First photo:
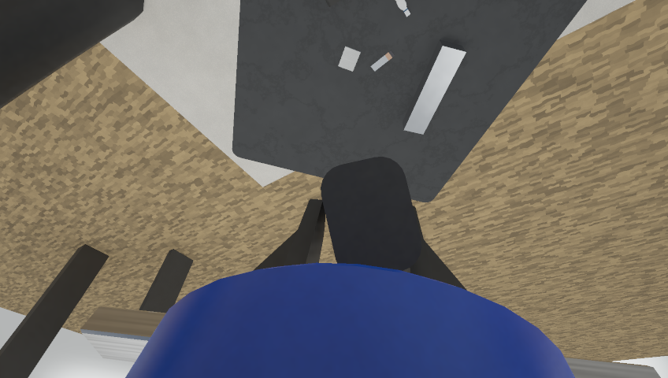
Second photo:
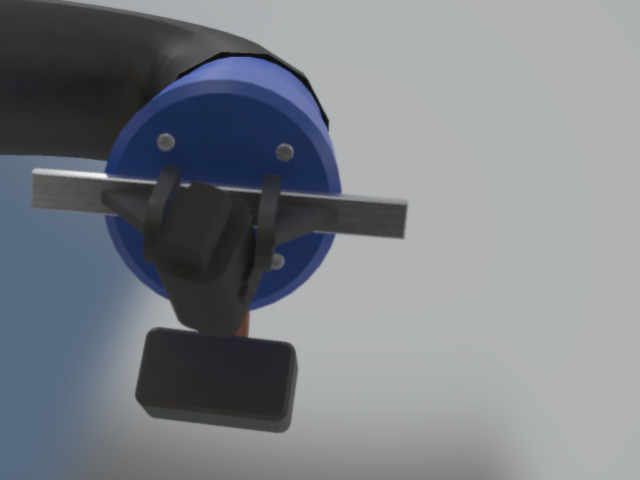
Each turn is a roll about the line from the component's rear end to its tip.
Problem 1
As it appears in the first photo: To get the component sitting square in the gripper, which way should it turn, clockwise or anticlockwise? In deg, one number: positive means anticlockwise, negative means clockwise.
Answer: -17
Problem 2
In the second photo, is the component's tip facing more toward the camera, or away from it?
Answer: toward
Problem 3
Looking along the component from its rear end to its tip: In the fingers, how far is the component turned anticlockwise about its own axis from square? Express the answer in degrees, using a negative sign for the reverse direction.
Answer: 17
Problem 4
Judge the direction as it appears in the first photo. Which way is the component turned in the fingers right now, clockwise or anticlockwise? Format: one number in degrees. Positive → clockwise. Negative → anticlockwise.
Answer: -17
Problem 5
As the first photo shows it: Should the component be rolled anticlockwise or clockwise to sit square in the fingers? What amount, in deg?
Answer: clockwise, 17°
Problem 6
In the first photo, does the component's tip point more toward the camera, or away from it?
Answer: away
